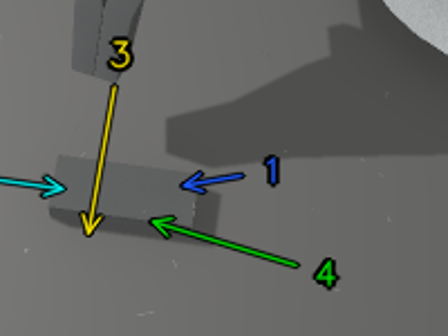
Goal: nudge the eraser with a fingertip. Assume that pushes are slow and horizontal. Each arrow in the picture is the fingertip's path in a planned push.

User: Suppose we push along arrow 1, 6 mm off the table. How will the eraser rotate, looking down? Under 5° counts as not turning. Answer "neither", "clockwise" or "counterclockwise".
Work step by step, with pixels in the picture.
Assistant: The push goes from (241, 175) to (184, 185).
In the picture, it goes mostly left.
The center of mass is at (124, 196).
The push's line passes through the center of mass.
Pushing left, through the center of mass, slides it with almost no turn.
Answer: neither
